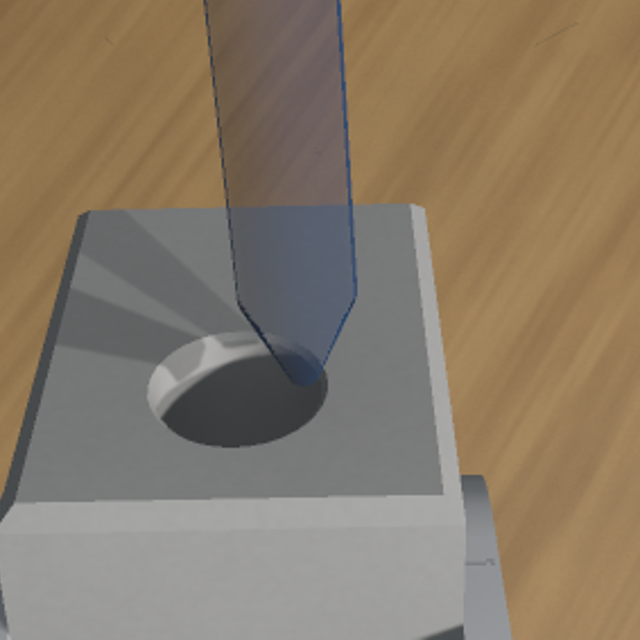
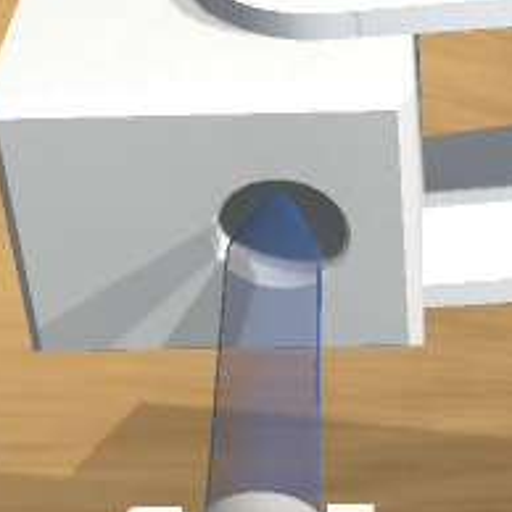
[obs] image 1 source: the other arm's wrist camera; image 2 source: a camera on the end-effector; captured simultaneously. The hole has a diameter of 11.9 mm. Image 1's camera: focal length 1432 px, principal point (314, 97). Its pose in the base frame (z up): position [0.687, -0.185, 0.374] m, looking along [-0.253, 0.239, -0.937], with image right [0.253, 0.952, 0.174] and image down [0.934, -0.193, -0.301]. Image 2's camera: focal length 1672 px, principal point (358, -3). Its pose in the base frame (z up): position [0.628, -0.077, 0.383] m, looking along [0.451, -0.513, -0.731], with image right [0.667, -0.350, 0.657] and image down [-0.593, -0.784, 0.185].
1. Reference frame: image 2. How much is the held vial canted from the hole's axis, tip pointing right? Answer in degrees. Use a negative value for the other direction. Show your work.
Tip at (276, 200)
30 mm back along its center line: (264, 462)
If it were straight, that would be at (245, 453)
The difference has a component of 19.9 px right
At about 13.47 px/mm, that's 19.9 / 13.47 = 1.5 mm
Its back end leans asin(1.5 / 30) = 3° that way, so its tip points left
=> -3
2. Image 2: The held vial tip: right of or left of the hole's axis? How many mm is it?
left, 0.7 mm
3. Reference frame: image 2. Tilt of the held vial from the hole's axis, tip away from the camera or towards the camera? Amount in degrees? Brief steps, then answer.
Tip at (276, 200)
30 mm back along its center line: (264, 462)
If it were straight, that would be at (245, 453)
The difference has a component of 8.2 px away from the camera
At about 9.42 px/mm, that's 8.2 / 9.42 = 0.9 mm
Its back end leans asin(0.9 / 30) = 2° that way, so its tip points towards the camera
=> towards, 2°
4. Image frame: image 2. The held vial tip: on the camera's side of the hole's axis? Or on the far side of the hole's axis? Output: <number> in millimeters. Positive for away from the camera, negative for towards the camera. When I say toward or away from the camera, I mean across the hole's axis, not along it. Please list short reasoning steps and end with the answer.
Image 2: tip at (276, 200), hole at (280, 234)
Image 1: tip at (304, 376), hole at (237, 386)
Let g be the gap along the axis, d the offset away from image 2's camera, and s the offset to the right in image 2
s ≈ -0.7 mm
In image 2 it looks -3.0 mm out along the axis: 0.64 g + 0.77 d = -3.0
In image 1 it looks 4.7 mm across the axis (right is positive): -0.97 d - 0.25 s = 4.7
Solving: g = 0.9 mm, d = -4.7 mm
=> -4.7
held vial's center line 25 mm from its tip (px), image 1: (277, 67)
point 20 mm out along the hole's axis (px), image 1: (222, 140)
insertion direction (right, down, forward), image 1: [0.02, 0.89, 0.46]
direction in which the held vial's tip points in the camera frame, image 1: [0.06, 0.86, 0.50]
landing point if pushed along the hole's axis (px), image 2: (277, 194)
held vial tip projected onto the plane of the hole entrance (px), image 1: (304, 385)
